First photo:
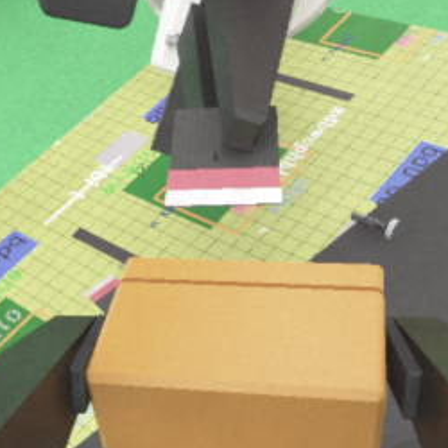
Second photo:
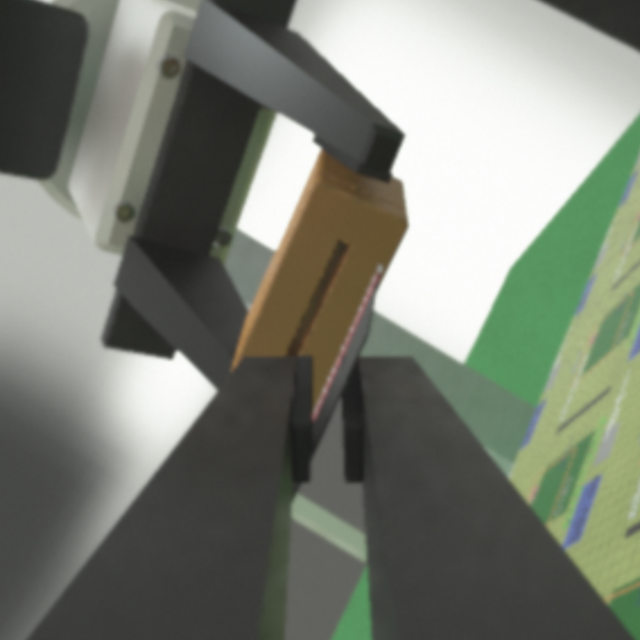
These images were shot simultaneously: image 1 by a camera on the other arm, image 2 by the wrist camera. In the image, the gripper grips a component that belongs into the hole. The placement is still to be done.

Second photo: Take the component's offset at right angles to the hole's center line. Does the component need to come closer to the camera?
No.
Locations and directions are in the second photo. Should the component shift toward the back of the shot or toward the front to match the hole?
Toward the back
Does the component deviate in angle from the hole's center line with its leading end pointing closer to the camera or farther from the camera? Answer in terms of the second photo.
farther
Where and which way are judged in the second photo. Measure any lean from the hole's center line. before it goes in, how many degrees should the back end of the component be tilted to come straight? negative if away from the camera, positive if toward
-8°
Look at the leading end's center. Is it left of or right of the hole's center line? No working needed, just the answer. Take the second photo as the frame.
right
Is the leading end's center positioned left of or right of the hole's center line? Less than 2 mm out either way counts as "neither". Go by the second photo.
right
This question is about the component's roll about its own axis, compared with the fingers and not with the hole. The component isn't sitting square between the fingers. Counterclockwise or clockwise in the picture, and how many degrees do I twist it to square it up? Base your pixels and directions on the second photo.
Counterclockwise, 23°
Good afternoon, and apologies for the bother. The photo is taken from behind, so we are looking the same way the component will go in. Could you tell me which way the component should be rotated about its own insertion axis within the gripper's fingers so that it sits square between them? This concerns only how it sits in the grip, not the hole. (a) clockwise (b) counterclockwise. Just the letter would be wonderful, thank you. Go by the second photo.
b
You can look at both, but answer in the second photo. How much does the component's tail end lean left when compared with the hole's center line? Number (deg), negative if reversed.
4
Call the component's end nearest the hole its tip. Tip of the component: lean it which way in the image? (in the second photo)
Left
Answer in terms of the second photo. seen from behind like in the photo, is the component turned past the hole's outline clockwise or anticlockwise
anticlockwise
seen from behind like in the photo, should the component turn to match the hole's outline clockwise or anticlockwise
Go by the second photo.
clockwise
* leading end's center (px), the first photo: (222, 204)
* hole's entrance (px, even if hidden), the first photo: (252, 301)
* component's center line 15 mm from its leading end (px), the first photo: (224, 153)
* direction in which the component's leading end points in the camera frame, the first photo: [-0.06, 0.75, -0.66]
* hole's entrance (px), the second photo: (315, 305)
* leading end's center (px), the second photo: (347, 340)
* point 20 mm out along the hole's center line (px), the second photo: (308, 361)
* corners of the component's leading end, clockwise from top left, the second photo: (377, 267), (381, 269), (318, 409), (315, 407)
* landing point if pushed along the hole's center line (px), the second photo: (350, 263)
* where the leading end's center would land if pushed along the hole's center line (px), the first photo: (196, 310)
